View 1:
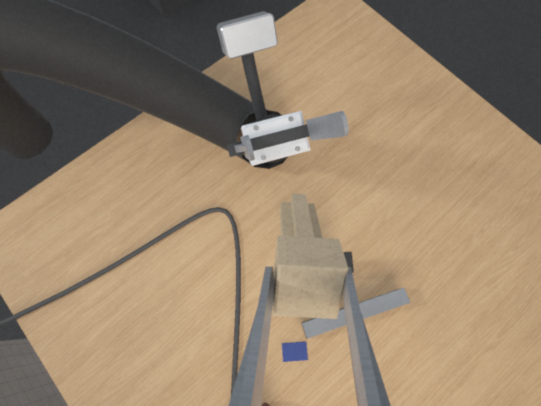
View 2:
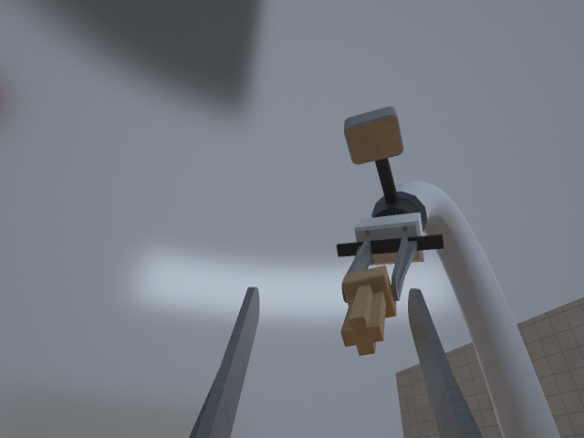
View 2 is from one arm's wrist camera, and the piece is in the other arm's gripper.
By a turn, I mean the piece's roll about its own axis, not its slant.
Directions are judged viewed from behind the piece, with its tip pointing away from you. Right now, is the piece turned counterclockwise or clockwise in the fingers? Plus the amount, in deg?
7° clockwise
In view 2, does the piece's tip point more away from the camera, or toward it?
Toward
